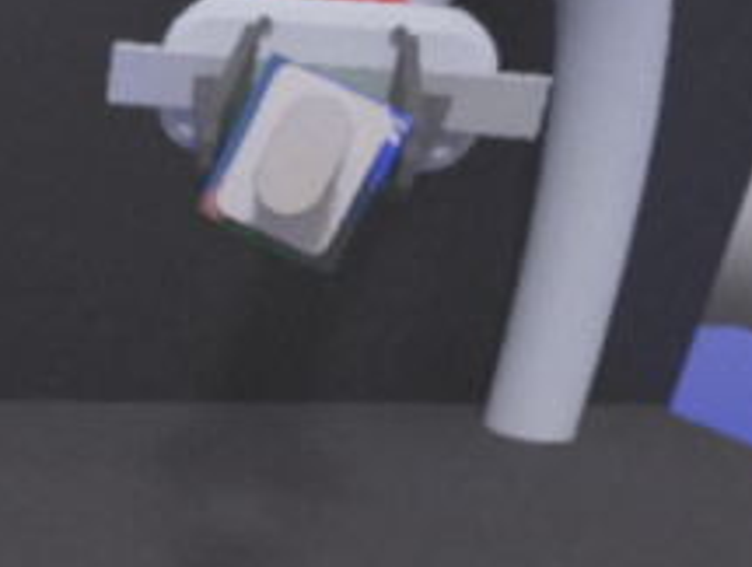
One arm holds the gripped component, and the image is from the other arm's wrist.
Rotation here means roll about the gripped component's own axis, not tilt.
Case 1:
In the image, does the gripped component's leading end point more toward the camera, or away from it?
toward
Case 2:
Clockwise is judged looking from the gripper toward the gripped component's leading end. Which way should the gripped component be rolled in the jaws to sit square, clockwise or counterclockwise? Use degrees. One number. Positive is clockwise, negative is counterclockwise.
18.4
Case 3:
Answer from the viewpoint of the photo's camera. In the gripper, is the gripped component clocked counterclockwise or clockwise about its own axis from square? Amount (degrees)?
clockwise, 18.4 degrees
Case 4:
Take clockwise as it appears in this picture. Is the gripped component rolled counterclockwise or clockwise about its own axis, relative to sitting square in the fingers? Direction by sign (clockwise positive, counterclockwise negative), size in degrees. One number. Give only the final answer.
18.4
